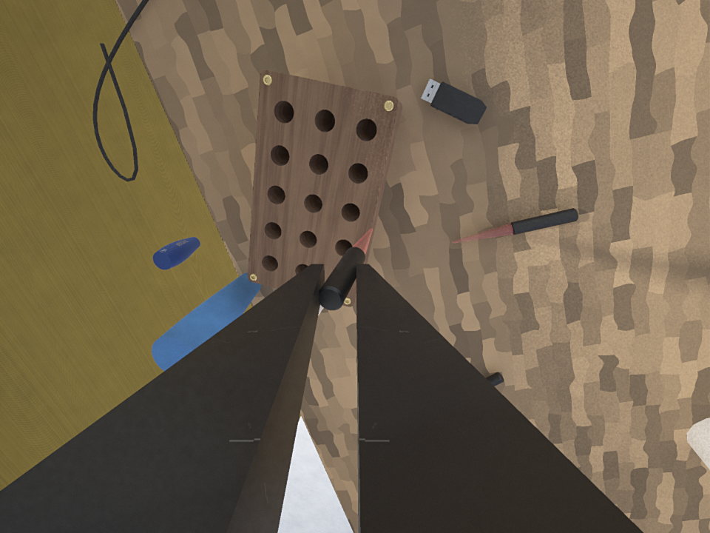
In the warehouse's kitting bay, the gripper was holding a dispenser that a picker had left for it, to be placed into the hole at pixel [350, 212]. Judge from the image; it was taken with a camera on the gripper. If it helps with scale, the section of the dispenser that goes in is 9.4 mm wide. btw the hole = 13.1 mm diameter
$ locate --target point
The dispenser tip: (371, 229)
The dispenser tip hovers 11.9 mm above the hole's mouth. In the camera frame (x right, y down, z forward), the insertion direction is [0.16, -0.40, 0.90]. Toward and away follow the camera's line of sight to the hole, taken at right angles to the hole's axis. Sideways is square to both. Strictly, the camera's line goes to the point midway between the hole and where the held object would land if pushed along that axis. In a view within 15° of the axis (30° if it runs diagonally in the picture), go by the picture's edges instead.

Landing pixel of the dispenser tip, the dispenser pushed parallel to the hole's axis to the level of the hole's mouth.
(373, 224)
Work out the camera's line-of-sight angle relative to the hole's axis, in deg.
18°
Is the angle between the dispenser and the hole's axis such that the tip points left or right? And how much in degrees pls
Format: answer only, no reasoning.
Right, 3°
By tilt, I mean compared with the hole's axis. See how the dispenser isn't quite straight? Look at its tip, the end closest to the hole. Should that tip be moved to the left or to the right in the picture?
Left
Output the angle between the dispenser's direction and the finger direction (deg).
13°
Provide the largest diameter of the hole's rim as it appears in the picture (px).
19 px
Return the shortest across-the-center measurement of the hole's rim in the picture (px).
18 px
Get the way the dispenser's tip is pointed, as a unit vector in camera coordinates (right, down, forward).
[0.21, -0.38, 0.90]
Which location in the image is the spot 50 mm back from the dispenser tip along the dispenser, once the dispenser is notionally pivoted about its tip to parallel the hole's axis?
(360, 257)
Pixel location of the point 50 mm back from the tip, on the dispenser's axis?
(355, 256)
